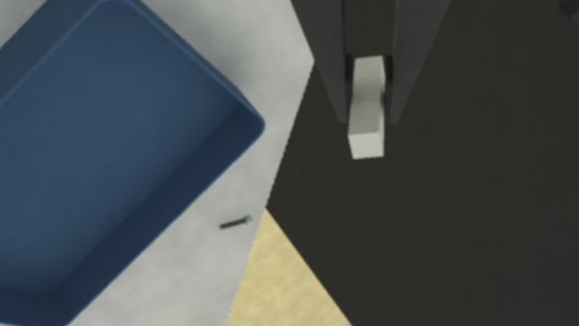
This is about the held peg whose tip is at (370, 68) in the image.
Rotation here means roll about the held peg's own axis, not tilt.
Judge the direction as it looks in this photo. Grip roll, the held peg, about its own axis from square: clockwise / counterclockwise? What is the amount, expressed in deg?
counterclockwise, 9°
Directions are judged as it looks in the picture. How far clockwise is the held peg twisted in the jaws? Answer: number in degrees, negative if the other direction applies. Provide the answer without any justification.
-9
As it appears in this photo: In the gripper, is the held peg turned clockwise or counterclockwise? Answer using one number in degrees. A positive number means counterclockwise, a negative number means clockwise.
+9
